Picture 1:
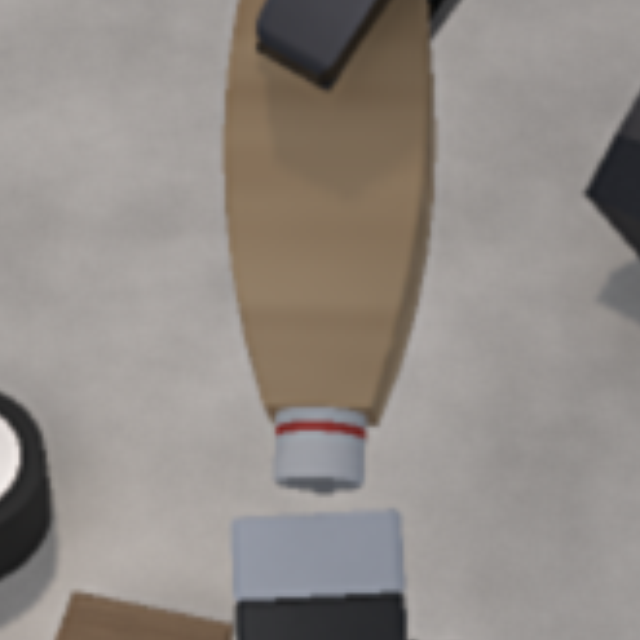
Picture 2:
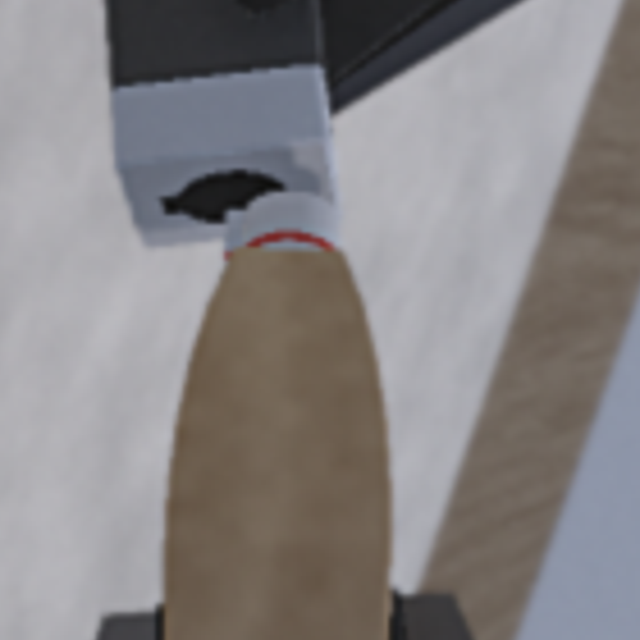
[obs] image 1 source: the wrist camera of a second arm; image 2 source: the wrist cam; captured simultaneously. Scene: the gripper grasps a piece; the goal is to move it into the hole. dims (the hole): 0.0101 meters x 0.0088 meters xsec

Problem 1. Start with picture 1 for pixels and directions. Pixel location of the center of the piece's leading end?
x=318, y=484

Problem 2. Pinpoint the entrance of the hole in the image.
x=315, y=517

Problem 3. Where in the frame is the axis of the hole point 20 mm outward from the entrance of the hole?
x=303, y=291

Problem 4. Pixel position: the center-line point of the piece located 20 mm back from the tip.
x=328, y=258

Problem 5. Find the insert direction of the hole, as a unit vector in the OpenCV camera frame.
[0.06, 1.00, -0.07]

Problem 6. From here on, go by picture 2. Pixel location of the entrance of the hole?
x=232, y=198

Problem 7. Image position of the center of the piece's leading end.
x=291, y=217

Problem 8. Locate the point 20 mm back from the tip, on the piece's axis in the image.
x=285, y=439

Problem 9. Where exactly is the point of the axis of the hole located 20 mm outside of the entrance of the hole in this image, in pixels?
x=251, y=426

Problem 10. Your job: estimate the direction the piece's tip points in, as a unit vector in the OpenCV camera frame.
[0.00, -0.87, 0.49]

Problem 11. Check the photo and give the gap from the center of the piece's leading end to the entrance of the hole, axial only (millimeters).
2.6

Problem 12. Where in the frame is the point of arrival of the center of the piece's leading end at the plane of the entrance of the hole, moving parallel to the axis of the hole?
x=288, y=188

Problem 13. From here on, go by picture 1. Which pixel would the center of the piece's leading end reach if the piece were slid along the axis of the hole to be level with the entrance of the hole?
x=320, y=514

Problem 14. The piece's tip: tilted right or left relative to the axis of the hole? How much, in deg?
6 deg left

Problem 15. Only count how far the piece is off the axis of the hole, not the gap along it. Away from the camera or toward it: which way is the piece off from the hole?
toward

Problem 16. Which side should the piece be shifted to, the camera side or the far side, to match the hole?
The far side, 4.6 mm.

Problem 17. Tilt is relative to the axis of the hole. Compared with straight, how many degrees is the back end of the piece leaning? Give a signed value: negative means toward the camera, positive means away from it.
+6°

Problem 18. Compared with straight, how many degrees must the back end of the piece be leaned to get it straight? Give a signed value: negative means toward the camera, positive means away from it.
-6°
